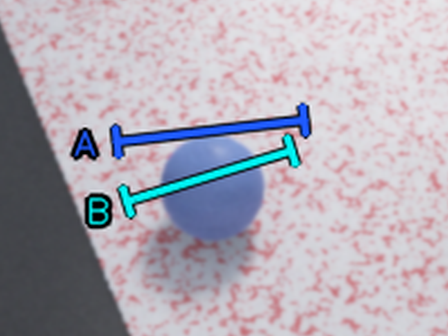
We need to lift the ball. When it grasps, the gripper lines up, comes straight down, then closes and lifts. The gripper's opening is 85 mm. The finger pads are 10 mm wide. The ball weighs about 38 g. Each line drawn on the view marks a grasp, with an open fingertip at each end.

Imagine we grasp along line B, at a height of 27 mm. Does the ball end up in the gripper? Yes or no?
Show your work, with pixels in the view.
Open fingertips: [127, 201] and [291, 150]
Way in: clear.
The fingers overlap it by 22 mm from their tips.
Width at the pads: 48 mm
Once gripped, the pads press on it about 10° from head-on.
Weight: about 38 g
Center of mass: [212, 187], 5 mm horizontally from the middle of where it's gripped
The pads can hold that.
Answer: Yes
